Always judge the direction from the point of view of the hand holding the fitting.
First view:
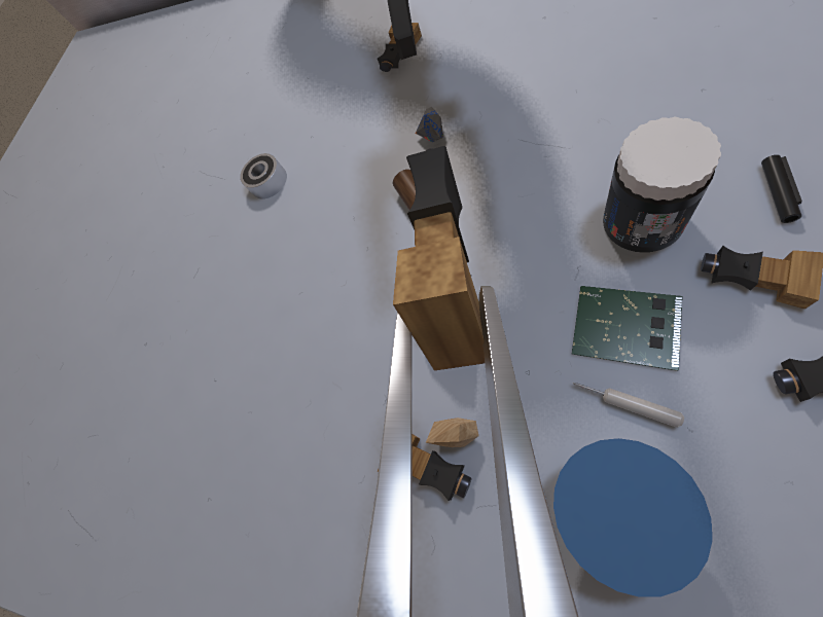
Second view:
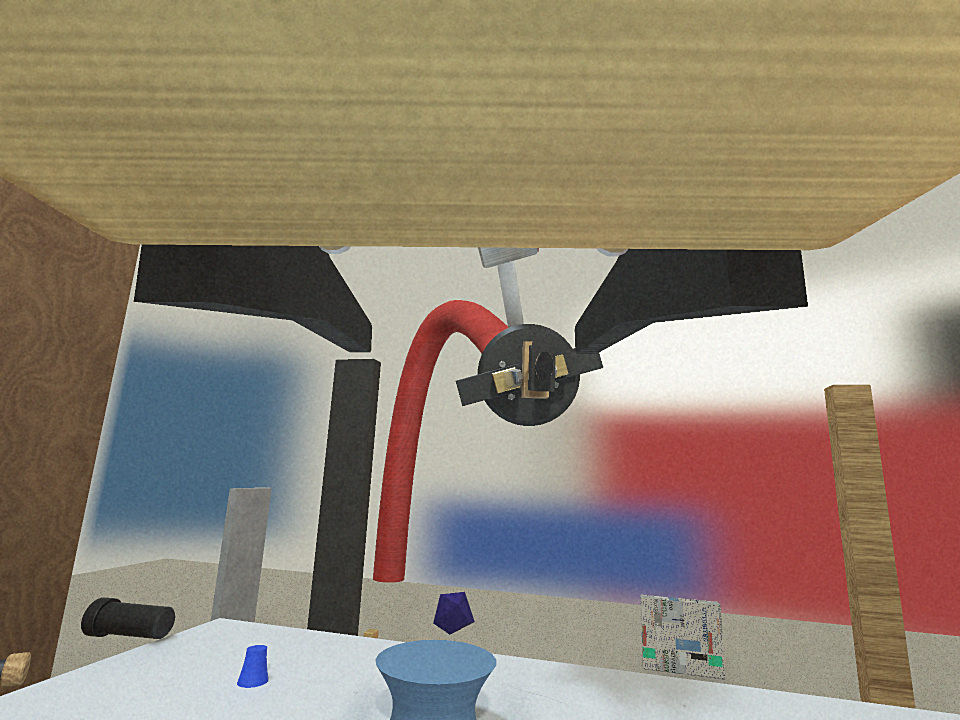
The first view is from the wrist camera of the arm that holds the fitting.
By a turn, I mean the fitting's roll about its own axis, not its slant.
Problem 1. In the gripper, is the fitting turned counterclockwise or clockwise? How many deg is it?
counterclockwise, 17°
